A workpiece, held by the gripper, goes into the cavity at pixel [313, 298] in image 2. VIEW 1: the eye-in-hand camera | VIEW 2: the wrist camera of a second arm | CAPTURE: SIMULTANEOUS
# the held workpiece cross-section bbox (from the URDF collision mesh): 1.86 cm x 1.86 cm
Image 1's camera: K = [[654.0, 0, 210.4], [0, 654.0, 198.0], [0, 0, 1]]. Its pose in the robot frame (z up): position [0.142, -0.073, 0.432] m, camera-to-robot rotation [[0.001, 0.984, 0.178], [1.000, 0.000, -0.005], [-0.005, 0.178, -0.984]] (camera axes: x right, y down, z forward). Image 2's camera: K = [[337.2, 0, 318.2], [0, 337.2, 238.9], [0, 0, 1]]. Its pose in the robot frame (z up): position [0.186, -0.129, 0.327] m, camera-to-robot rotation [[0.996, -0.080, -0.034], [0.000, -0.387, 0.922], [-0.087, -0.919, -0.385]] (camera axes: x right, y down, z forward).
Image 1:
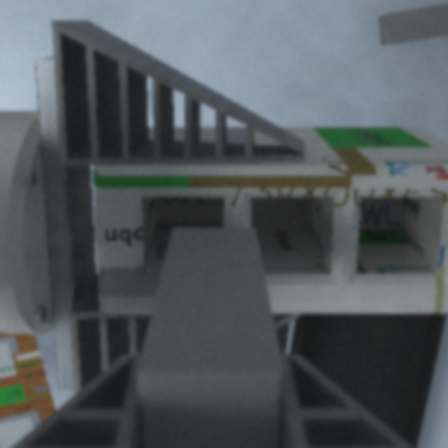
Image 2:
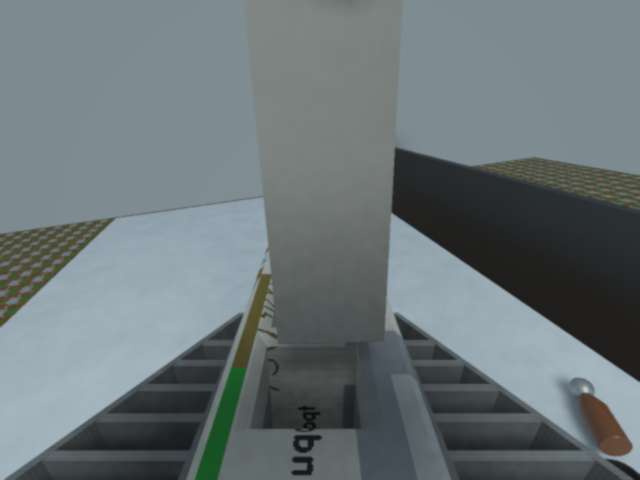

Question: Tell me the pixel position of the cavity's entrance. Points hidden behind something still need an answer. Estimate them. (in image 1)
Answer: [292, 238]
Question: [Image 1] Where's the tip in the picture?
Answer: [213, 265]
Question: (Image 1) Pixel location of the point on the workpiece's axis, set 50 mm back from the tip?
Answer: [212, 372]
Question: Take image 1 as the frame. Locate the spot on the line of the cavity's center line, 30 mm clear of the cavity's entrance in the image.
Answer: [310, 288]
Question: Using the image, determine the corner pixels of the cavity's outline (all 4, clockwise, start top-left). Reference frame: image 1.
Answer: [251, 198], [336, 198], [332, 277], [250, 277]
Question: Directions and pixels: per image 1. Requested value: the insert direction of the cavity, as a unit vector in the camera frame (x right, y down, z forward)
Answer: [0.00, -0.26, 0.96]
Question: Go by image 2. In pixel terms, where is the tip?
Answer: [329, 314]
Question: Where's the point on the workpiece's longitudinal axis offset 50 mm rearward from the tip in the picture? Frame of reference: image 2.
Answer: [322, 23]
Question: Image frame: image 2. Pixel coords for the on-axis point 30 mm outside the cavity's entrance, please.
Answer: [312, 186]
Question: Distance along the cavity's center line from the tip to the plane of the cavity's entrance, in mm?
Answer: 8.6 mm
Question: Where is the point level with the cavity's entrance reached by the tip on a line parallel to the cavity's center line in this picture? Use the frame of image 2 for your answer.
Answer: [329, 348]
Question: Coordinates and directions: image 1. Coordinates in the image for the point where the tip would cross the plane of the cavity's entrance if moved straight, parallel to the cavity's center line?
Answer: [213, 253]
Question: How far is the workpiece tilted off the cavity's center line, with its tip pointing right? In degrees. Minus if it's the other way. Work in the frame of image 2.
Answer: 2
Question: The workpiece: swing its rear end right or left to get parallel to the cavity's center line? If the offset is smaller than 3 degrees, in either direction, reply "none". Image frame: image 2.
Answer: none
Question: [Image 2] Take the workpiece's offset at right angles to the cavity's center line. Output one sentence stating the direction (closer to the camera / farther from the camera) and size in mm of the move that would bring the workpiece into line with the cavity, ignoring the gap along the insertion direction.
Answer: Move it 19.0 mm farther from the camera.
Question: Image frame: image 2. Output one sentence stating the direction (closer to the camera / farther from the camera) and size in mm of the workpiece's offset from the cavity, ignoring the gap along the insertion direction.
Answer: The workpiece is 19.0 mm closer to the camera.
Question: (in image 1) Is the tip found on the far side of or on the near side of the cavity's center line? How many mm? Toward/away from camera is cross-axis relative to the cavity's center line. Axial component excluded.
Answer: Far side, 0.2 mm
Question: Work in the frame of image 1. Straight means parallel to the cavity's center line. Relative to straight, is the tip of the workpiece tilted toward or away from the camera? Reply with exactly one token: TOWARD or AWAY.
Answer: AWAY
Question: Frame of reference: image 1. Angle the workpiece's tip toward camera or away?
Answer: toward
